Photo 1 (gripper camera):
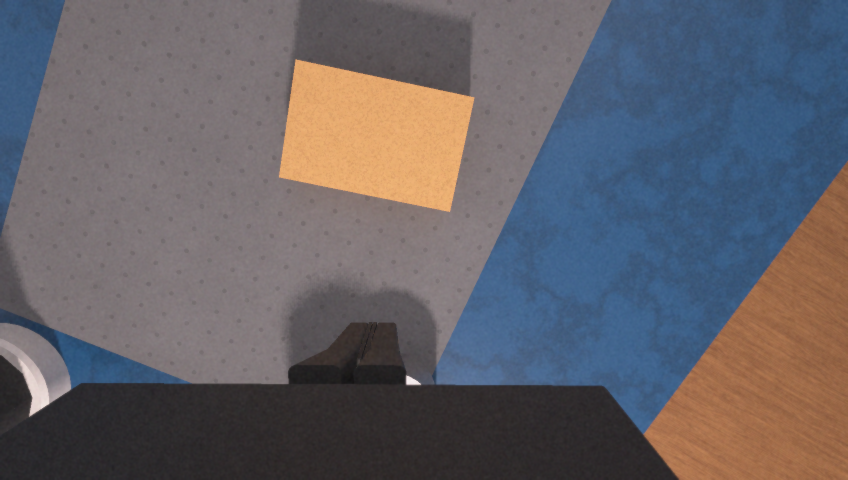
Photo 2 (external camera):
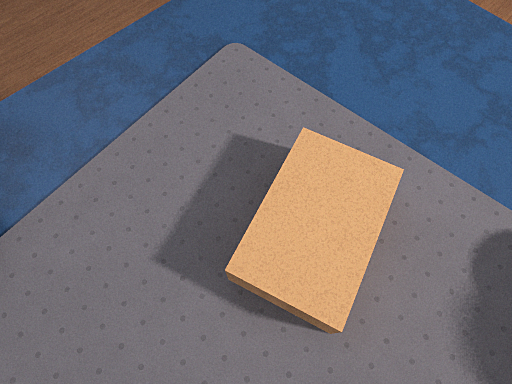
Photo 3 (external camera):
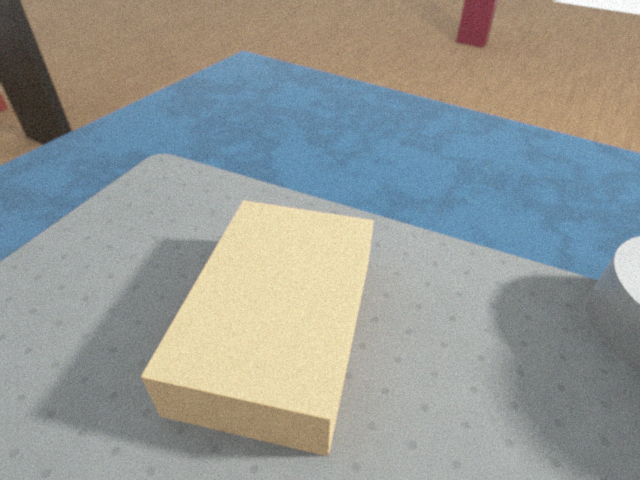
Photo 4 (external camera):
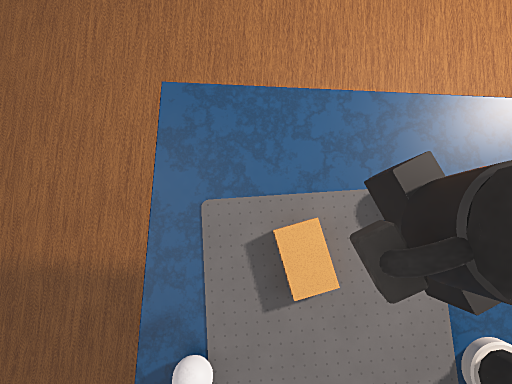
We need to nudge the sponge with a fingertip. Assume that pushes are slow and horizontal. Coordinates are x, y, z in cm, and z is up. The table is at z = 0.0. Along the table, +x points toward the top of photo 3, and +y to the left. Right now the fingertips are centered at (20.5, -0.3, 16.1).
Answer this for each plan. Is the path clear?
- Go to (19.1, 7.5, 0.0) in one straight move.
No
